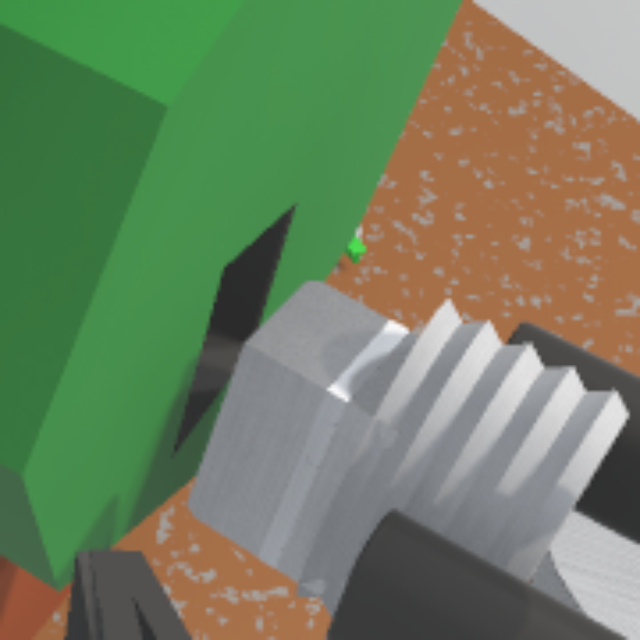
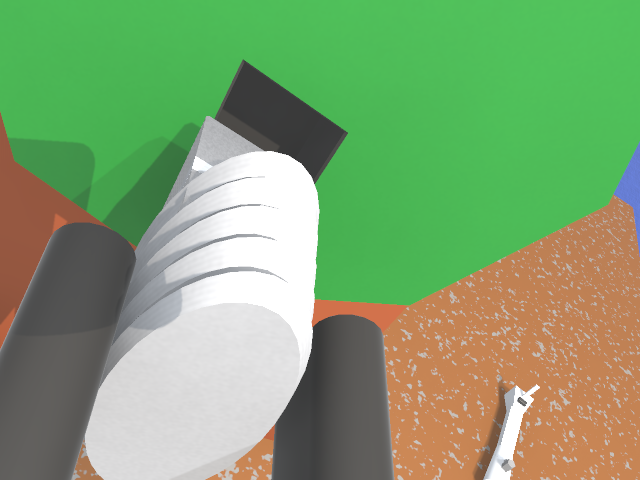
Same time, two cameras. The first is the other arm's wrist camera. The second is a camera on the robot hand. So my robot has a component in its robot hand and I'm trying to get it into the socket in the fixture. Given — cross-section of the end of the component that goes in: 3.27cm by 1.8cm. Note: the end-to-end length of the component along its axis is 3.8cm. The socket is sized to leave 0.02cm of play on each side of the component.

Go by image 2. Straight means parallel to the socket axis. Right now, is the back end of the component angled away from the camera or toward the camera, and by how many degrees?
Away from the camera, 2.1 degrees
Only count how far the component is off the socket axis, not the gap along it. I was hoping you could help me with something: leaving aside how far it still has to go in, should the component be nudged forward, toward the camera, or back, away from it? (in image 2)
forward
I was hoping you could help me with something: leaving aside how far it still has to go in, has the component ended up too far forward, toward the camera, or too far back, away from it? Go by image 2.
back
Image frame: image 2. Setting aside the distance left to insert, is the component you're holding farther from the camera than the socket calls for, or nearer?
Farther
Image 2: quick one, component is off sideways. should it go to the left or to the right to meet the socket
to the right
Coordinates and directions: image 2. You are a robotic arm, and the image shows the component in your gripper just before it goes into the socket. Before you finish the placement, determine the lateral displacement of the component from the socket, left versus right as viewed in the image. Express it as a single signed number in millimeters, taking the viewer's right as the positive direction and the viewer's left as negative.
-4.2 mm
